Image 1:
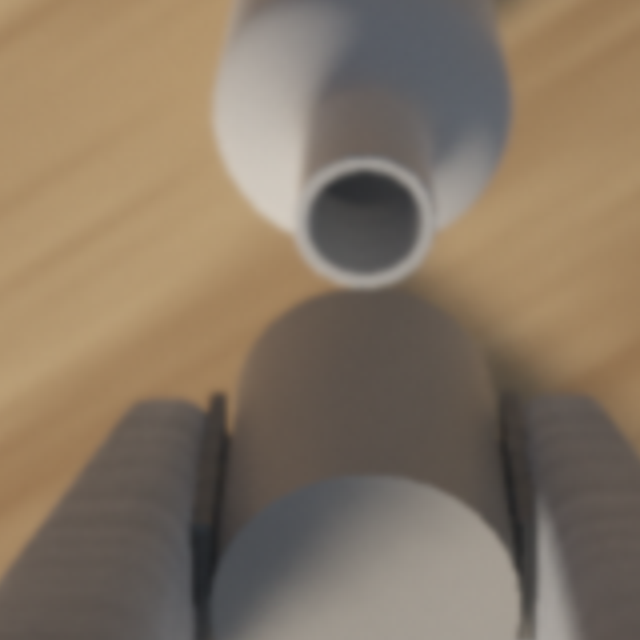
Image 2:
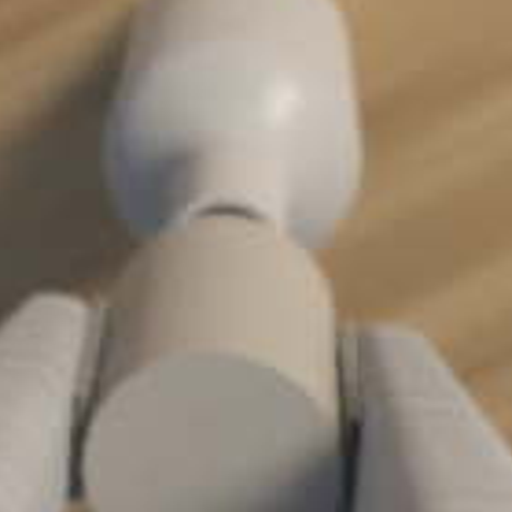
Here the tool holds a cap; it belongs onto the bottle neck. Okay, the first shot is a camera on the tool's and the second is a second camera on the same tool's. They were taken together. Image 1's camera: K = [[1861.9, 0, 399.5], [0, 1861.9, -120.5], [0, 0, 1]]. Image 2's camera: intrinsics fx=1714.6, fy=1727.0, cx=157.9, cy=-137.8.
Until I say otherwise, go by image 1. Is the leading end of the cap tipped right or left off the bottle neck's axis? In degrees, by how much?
0 degrees
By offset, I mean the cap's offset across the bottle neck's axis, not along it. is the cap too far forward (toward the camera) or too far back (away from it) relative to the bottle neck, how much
too far back, 3.7 mm
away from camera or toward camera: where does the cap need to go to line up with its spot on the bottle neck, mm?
toward camera, 3.7 mm
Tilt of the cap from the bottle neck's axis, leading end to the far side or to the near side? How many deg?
0 degrees
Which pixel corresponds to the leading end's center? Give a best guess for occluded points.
(364, 401)
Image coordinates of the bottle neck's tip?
(364, 222)
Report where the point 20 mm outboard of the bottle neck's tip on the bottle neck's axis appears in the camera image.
(365, 353)
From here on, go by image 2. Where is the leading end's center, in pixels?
(222, 316)
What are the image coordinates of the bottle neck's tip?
(225, 252)
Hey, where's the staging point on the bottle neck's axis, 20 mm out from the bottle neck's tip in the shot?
(217, 360)
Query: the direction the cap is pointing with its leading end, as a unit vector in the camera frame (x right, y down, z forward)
[0.07, -0.21, 0.98]
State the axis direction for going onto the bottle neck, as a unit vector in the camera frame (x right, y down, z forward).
[0.07, -0.21, 0.98]
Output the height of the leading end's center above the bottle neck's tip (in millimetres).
19.8 mm
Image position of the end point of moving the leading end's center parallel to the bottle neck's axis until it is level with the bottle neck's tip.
(229, 214)
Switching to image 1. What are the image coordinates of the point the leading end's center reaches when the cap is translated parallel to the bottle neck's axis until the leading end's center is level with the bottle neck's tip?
(363, 266)
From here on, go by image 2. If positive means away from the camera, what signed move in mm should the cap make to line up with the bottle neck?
+3.7 mm
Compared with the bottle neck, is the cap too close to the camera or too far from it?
Too close
